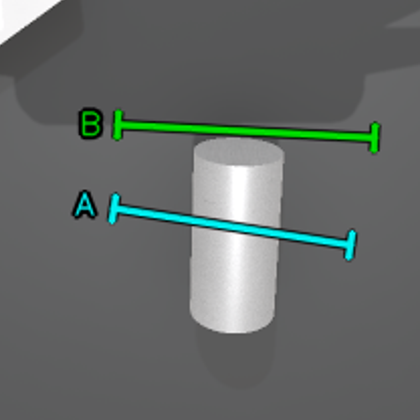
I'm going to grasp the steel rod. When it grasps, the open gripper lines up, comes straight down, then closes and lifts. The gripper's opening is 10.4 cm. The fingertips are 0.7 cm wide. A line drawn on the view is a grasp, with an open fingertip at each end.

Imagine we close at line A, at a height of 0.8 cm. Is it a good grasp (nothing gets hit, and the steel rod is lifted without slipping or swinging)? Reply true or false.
true
